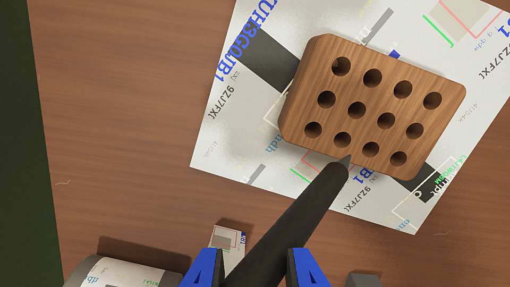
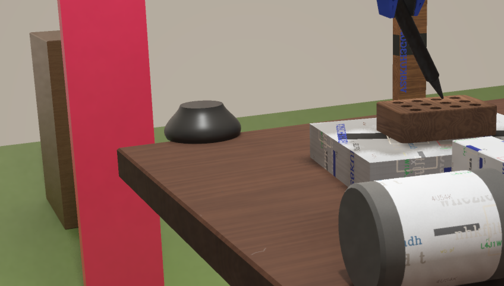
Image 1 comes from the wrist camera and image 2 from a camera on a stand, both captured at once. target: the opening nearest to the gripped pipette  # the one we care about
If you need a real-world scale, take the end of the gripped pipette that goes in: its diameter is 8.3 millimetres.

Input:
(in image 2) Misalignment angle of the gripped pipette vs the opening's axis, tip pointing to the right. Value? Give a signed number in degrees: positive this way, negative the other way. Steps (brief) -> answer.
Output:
Tip at (442, 98)
50 mm back along its center line: (417, 47)
If it were straight, that would be at (443, 31)
The difference has a component of 25.5 px to the left
At about 1.4 px/mm, that's 25.5 / 1.4 = 18.2 mm
Its tail end leans asin(18.2 / 50) = 21° that way, so its tip points to the right
Answer: 21
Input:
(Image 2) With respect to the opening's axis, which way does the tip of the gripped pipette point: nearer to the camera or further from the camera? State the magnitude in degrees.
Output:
Further, 27°
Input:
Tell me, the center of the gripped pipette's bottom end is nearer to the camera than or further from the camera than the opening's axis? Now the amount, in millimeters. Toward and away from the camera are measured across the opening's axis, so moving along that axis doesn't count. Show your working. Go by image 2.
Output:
Image 2: tip at (442, 98), opening at (435, 108)
Image 1: tip at (349, 155), opening at (342, 140)
Let g be the gap along the axis, d the offset away from image 2's camera, and s the offset to the right in image 2
s ≈ 5.1 mm
In image 2 it looks 7.4 mm out along the axis: 0.98 g + 0.19 d = 7.4
In image 1 it looks -2.8 mm across the axis (right is positive): 1.0 d - 0.03 s = -2.8
Solving: g = 8.1 mm, d = -2.6 mm
Answer: Nearer, 2.6 mm
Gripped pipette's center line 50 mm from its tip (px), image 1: (310, 206)
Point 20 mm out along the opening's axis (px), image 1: (356, 154)
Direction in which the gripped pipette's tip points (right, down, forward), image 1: [0.56, -0.32, 0.77]
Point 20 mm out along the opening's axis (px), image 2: (436, 82)
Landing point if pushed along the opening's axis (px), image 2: (442, 108)
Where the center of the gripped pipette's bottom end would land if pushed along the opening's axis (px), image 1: (344, 149)
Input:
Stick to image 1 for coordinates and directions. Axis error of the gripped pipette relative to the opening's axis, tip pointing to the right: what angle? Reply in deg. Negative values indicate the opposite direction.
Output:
34
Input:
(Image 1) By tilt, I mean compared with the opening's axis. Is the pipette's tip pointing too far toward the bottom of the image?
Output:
No
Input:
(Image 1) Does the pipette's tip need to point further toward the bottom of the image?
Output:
Yes
